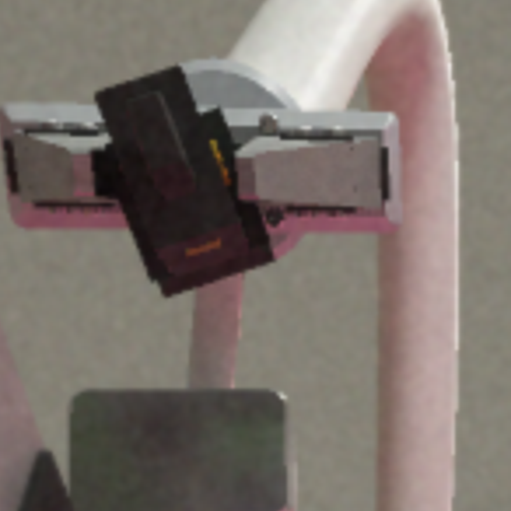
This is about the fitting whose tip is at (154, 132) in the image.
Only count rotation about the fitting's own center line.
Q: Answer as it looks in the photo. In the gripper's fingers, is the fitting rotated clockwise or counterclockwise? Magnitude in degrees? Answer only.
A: 19° counterclockwise

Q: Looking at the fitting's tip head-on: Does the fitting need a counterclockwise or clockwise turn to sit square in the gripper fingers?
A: Clockwise
